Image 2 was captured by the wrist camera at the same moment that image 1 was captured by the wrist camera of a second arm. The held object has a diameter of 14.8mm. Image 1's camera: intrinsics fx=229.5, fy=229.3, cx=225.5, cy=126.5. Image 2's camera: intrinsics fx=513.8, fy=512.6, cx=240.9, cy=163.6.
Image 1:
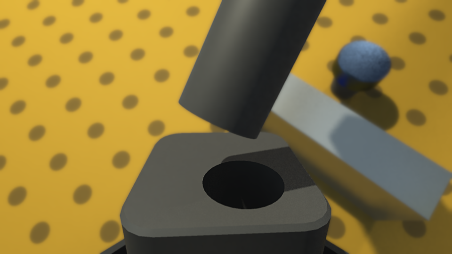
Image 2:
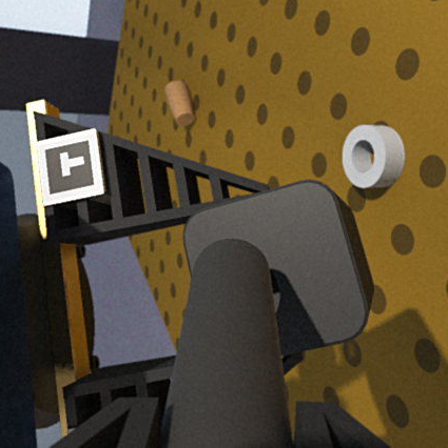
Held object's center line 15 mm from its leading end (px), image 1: [257, 36]
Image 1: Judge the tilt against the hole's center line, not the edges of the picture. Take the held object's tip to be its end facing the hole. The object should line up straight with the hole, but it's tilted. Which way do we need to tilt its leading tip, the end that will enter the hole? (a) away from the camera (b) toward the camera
a
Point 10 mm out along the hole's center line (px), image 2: [231, 298]
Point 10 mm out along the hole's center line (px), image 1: [245, 131]
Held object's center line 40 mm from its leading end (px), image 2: [226, 424]
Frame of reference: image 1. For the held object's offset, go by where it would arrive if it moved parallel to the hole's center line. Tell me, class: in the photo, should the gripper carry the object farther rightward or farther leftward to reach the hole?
It should carry it farther rightward.
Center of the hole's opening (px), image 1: [243, 180]
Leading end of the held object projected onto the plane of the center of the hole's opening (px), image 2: [247, 271]
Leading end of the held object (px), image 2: [231, 274]
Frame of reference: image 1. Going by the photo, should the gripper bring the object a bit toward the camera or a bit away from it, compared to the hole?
A bit toward the camera, 1.2 mm.
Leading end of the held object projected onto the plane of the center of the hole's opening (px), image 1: [218, 176]
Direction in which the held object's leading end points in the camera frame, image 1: [-0.43, 0.89, 0.16]
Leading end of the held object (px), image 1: [218, 118]
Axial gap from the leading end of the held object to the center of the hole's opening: 11.8 mm
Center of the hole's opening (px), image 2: [245, 293]
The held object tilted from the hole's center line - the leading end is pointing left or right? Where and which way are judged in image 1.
Left
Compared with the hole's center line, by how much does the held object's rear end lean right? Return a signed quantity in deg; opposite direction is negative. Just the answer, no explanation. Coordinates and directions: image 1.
24
